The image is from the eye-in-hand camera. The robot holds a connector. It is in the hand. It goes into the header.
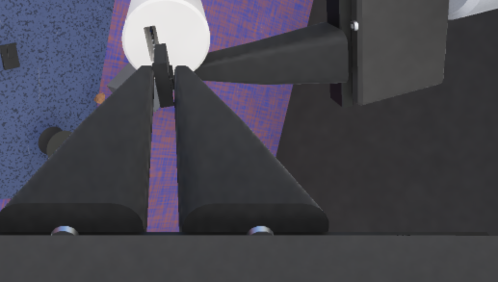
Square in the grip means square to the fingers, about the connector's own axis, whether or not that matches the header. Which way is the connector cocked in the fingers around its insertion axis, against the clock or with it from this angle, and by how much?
Against the clock, 10°
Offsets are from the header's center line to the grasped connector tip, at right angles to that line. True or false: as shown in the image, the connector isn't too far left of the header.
True
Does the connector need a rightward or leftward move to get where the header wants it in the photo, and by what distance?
Leftward, 4.5 mm
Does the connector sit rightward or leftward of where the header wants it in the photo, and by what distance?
Rightward, 4.5 mm
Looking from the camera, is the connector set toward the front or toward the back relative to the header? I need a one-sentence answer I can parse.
It is set toward the back.
